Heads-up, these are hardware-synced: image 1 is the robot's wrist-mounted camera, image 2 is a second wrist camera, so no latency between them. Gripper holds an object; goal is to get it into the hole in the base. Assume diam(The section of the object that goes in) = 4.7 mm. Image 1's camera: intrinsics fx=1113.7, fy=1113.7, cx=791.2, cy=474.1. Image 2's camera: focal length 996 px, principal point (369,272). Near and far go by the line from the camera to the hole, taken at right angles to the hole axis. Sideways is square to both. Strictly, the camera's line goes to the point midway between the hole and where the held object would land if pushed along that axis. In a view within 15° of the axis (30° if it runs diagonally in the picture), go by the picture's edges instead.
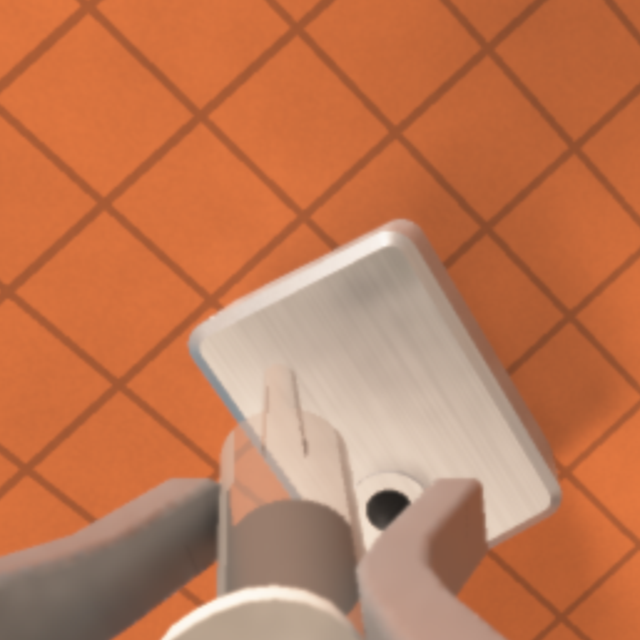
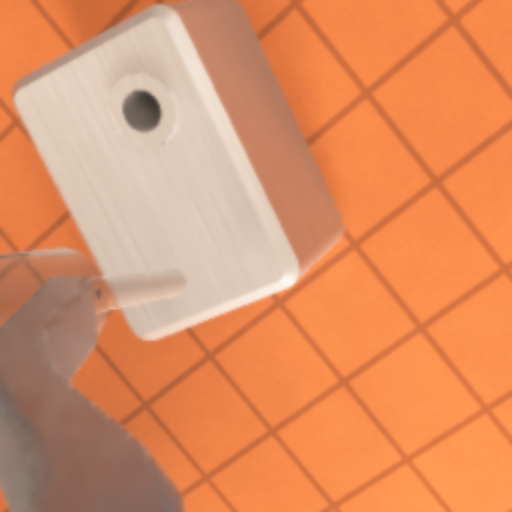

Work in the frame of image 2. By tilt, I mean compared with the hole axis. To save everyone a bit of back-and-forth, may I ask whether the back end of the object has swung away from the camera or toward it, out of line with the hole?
Away

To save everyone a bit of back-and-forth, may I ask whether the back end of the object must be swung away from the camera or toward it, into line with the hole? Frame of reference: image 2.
Toward

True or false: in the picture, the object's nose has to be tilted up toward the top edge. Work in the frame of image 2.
True

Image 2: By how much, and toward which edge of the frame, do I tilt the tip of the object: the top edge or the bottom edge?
15° toward the top edge

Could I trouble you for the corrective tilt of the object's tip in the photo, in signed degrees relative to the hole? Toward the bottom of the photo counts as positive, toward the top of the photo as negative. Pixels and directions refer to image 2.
-15°

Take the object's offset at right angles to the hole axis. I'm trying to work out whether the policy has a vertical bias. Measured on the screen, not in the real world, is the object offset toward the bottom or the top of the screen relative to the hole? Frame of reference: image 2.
Bottom
